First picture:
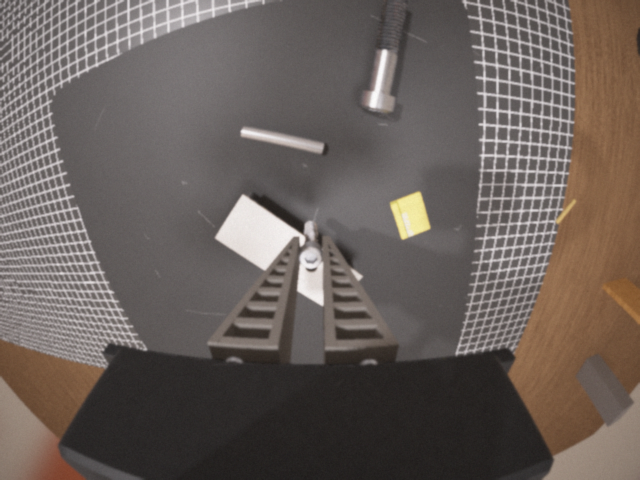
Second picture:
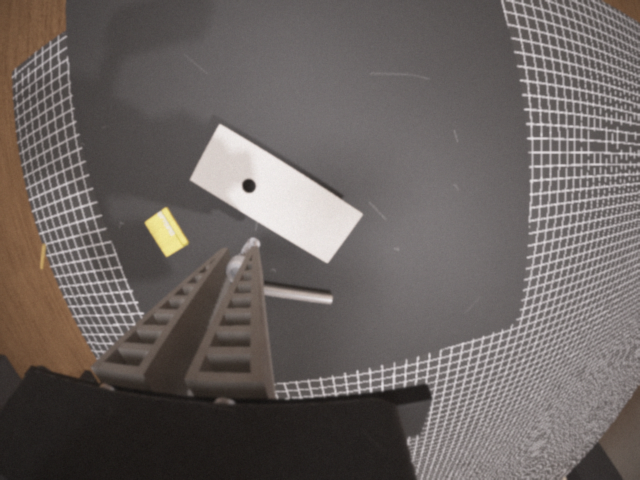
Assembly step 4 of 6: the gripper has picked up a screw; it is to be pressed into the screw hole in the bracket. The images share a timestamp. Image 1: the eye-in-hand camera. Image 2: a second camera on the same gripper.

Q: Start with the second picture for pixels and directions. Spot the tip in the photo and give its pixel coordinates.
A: (253, 243)
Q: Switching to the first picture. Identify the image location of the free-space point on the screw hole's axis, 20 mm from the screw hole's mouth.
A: (310, 282)
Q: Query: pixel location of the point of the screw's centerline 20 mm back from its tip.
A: (310, 240)
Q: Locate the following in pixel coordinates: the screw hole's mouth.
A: (311, 267)
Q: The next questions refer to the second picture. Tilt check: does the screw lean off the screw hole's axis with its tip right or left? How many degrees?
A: Can't tell exactly from this view: probably between 12 deg left and 29 deg right. I'd look again from closer, or from another side.
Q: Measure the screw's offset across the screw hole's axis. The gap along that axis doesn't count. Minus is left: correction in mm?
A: -1.9 mm
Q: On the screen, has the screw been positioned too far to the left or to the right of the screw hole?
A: It has been positioned too far to the right.
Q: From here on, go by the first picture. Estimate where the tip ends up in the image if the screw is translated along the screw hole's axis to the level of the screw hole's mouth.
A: (311, 222)
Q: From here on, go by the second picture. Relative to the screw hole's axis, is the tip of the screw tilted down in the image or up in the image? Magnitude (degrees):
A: Hard to tell from this view: probably between 23 deg up and 17 deg down. I'd look again from closer, or from another side.
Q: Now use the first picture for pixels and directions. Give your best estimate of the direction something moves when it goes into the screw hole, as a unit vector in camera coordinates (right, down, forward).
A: [0.00, -0.43, 0.90]
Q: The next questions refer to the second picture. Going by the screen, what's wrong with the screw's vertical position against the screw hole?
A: It's low
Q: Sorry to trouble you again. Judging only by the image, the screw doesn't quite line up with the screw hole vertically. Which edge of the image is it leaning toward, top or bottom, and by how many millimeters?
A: Bottom, 34.4 mm
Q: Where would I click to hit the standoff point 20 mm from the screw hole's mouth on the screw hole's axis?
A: (241, 192)
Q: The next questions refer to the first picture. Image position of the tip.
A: (311, 226)
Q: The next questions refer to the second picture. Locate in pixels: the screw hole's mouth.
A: (248, 186)
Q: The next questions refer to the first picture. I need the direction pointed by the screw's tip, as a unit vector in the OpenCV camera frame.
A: [-0.02, -0.45, 0.89]
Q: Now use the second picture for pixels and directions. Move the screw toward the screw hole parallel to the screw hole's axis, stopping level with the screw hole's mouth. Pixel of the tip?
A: (255, 239)
